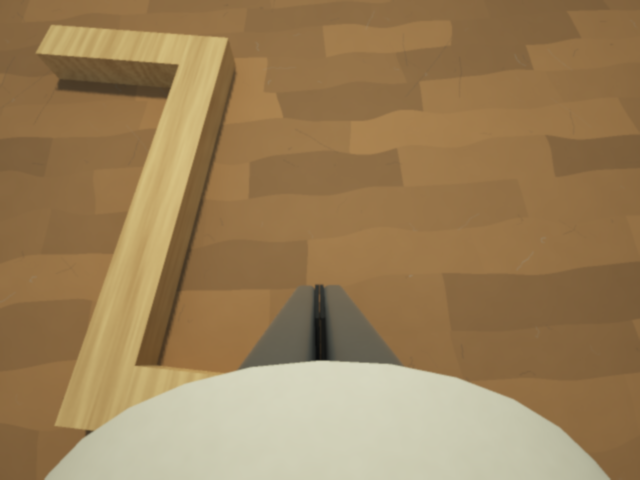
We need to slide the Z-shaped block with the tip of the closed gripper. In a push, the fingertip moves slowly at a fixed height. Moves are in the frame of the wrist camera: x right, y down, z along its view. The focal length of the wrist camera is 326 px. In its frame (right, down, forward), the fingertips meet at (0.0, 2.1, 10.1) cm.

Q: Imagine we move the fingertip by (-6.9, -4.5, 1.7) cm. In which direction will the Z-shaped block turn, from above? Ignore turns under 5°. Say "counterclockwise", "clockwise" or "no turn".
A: no turn
